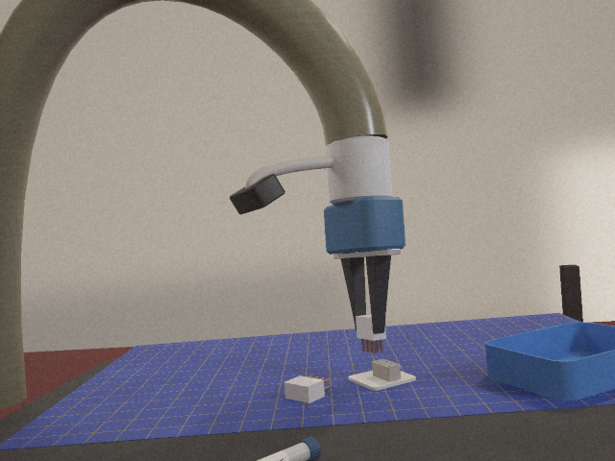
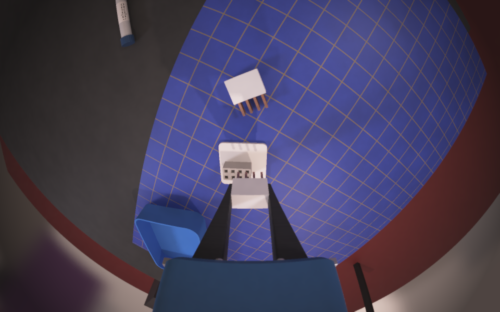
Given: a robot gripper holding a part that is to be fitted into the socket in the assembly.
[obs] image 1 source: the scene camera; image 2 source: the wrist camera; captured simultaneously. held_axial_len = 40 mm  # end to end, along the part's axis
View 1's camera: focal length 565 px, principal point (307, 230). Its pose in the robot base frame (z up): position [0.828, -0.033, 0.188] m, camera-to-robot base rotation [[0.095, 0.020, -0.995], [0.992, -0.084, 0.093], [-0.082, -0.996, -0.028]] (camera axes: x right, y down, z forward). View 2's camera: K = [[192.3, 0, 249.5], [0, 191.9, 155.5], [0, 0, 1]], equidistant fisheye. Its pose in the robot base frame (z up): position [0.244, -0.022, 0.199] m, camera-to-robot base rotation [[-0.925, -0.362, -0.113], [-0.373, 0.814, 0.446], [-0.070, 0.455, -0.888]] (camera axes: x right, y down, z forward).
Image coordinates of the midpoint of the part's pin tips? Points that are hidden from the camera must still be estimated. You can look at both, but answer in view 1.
(372, 351)
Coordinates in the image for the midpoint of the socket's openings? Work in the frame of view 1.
(385, 362)
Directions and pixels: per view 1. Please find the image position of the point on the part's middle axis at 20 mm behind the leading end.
(371, 333)
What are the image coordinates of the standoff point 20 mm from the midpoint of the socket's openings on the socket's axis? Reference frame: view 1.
(384, 344)
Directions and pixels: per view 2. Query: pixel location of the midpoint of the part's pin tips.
(250, 176)
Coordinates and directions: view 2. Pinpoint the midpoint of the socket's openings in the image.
(236, 174)
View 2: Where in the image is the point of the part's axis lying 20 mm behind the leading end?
(250, 188)
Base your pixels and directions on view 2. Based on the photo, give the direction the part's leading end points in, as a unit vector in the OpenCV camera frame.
[0.00, -0.51, 0.86]
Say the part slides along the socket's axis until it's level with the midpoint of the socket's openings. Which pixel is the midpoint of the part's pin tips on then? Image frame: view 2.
(250, 170)
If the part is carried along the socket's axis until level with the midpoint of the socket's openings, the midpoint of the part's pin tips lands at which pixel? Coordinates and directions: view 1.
(373, 361)
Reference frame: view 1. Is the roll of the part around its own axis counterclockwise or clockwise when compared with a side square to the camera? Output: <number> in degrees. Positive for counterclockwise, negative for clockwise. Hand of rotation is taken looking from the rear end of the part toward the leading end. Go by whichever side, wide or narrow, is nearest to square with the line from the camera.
32.9
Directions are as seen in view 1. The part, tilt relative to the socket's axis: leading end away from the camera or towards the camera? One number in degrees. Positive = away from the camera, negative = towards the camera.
-5.2
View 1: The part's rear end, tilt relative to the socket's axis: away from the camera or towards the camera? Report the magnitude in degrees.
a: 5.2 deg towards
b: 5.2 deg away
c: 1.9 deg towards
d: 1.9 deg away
b
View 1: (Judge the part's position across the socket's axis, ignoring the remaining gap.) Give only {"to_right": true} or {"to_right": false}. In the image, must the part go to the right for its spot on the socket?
{"to_right": true}
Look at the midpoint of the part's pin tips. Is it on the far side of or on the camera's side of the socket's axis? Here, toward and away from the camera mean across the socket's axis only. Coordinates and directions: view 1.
Far side
